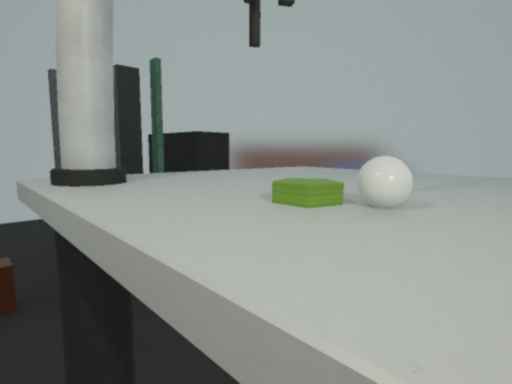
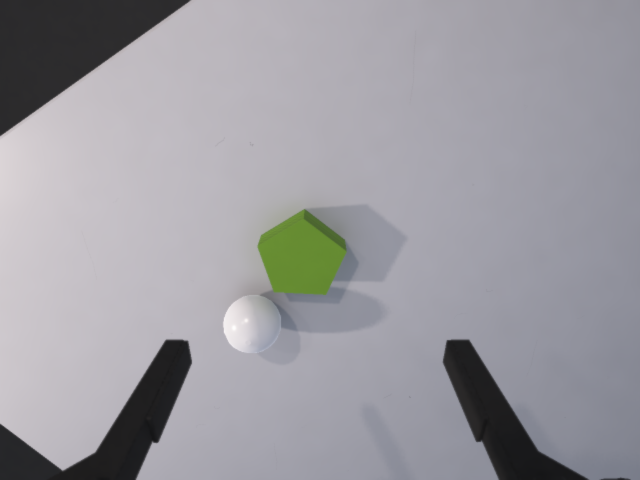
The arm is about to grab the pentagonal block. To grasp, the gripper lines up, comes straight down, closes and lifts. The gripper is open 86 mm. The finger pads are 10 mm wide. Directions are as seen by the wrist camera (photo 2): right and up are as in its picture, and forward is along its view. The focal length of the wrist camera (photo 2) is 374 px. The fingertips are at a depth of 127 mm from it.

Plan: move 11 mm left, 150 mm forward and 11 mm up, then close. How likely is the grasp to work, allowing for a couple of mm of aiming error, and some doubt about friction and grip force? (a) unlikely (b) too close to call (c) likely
c

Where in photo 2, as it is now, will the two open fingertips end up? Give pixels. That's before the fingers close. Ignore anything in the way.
(245, 275) and (361, 275)

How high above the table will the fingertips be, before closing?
6 mm

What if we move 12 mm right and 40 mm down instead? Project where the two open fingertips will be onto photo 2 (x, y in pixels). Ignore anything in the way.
(227, 470) and (480, 469)

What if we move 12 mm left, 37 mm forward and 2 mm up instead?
(191, 321) and (388, 321)

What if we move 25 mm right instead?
(263, 351) and (516, 350)

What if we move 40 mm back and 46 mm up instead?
(131, 205) and (500, 205)
